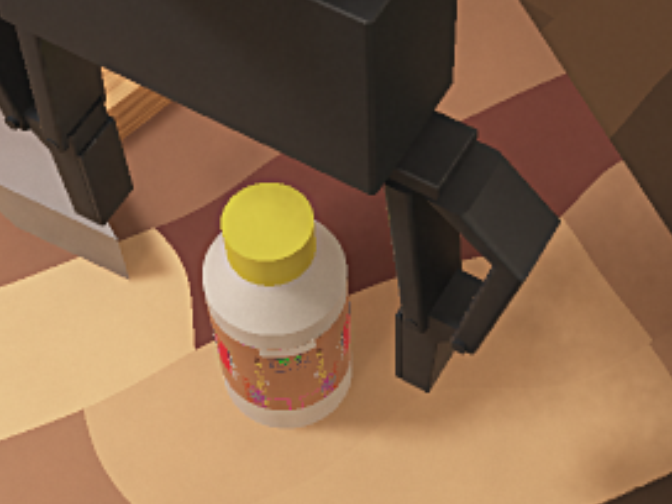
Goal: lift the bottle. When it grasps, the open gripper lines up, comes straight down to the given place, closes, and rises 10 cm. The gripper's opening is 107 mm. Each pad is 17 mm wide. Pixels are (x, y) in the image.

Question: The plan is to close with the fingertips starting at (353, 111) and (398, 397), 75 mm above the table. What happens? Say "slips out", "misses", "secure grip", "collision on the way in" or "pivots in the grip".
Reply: misses
